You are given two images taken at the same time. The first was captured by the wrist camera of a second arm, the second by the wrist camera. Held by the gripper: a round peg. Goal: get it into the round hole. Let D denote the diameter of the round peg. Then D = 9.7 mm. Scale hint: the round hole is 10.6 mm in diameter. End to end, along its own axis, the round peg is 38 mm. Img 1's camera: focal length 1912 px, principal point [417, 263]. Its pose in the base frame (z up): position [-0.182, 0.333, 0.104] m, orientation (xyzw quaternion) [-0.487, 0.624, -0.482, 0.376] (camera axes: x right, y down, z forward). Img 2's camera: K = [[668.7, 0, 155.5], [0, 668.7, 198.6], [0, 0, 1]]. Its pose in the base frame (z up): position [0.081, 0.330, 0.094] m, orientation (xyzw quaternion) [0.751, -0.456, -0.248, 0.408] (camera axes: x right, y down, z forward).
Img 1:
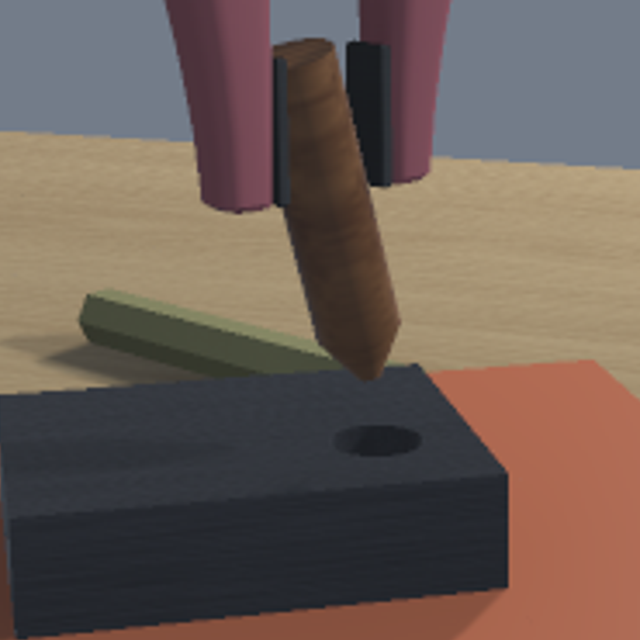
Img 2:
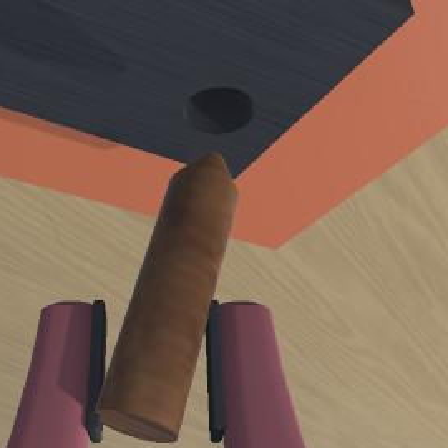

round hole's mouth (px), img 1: [376, 440]
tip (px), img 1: [369, 375]
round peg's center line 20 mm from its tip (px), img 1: [329, 214]
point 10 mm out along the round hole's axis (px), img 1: [376, 356]
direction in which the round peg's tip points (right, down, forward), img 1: [0.21, 0.89, 0.41]
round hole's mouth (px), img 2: [219, 111]
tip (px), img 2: [213, 157]
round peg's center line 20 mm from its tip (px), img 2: [177, 281]
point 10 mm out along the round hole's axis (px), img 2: [222, 167]
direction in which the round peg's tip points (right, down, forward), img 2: [0.27, -0.80, 0.53]
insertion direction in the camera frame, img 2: [0.00, -0.84, 0.54]
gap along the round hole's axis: 8 mm
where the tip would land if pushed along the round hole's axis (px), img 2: [210, 113]
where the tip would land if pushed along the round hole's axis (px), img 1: [370, 443]

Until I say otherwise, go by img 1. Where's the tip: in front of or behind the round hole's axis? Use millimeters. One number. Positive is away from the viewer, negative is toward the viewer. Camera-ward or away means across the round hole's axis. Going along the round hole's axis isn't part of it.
-1

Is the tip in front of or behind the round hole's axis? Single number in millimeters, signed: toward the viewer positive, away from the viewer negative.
+1

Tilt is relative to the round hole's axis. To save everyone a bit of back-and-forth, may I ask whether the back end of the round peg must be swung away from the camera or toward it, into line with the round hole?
Away

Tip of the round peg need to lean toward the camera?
Yes

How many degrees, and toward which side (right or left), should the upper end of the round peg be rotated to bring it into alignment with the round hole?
12° to the right

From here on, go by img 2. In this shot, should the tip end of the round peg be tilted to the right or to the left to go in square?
It should be tilted to the left.

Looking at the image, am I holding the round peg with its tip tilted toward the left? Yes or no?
No
